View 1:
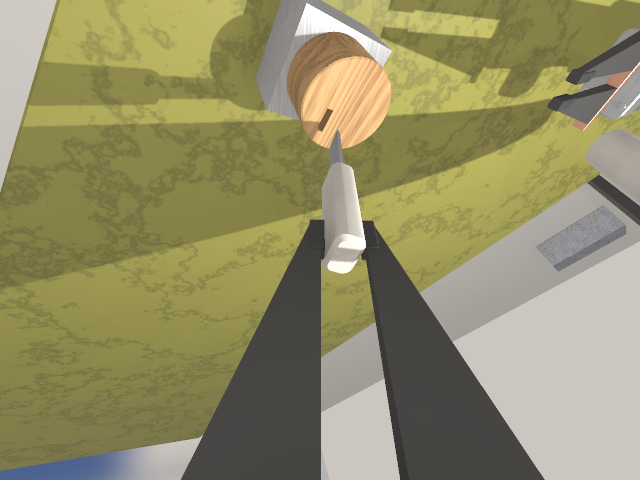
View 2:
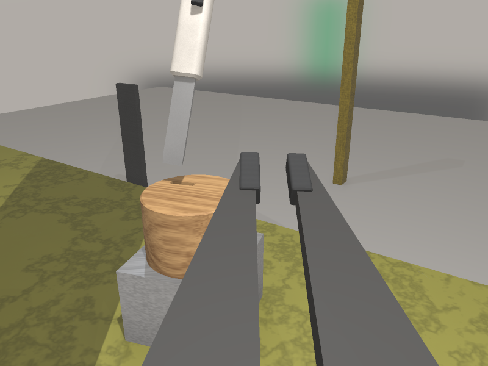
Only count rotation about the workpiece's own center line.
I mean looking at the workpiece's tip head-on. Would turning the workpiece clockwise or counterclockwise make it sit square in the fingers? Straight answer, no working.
clockwise
